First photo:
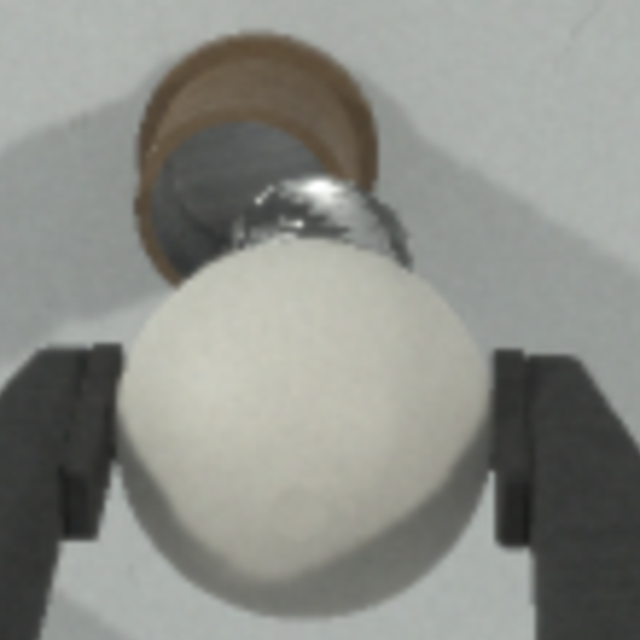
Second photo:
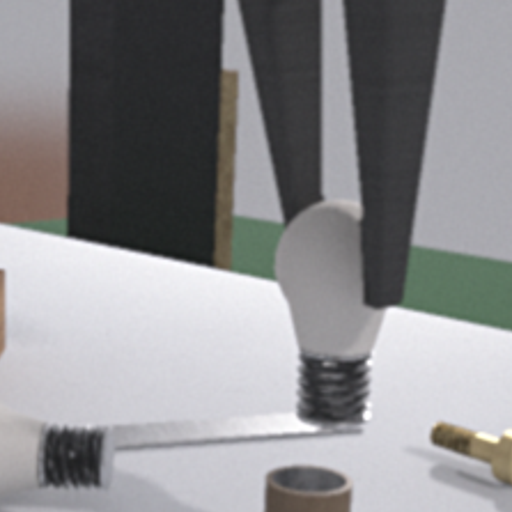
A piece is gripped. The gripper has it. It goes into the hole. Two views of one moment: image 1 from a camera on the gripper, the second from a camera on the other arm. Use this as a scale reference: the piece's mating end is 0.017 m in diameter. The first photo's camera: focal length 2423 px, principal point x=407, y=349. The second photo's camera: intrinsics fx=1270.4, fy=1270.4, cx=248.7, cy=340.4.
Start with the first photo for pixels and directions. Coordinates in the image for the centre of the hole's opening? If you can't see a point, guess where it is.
x=243, y=212
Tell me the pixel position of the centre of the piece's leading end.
x=318, y=264
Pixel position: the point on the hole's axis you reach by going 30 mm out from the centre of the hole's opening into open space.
x=214, y=323
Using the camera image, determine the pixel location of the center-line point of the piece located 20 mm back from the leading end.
x=311, y=352
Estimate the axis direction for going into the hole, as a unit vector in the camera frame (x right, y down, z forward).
[0.02, -0.36, 0.93]
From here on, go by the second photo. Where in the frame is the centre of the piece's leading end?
x=331, y=418
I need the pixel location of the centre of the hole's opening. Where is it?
x=309, y=479
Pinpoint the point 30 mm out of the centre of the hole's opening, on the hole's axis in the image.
x=316, y=354
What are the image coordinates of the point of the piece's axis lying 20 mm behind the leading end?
x=336, y=332
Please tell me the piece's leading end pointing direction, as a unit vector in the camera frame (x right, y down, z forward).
[-0.03, 0.96, 0.26]
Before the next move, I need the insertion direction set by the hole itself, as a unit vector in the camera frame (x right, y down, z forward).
[-0.04, 0.97, 0.23]
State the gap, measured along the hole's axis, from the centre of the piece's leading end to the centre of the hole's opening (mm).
17
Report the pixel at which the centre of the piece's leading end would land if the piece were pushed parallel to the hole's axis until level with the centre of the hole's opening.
x=327, y=490
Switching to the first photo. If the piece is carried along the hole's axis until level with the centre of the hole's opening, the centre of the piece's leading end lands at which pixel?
x=327, y=205
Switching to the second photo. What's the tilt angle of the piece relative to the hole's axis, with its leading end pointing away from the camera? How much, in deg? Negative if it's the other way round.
+2
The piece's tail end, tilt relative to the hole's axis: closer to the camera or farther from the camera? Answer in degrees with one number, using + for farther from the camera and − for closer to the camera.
-2
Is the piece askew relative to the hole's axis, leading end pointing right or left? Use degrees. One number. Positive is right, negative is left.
+1
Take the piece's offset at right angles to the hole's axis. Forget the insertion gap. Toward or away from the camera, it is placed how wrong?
Too much toward the camera
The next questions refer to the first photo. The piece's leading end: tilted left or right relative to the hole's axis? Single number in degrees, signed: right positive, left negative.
-1
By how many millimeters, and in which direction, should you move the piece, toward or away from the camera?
2 mm away from the camera
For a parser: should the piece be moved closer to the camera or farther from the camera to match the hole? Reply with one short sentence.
It should be moved farther from the camera.
